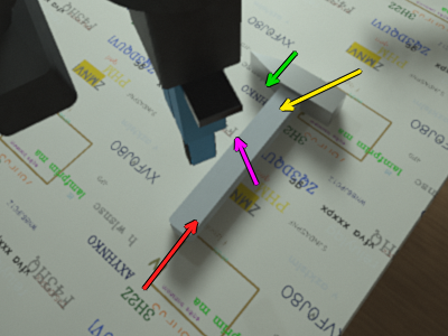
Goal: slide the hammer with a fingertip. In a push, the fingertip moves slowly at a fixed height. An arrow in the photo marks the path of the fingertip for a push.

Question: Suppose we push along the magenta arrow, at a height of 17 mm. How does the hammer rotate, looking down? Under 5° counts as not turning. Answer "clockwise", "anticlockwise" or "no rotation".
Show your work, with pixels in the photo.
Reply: The push goes from (256, 183) to (237, 139).
In the photo, it goes mostly up.
The center of mass is at (295, 95).
The push's line passes left of the center of mass.
Pushing up, left of the center of mass, turns it clockwise.
Answer: clockwise
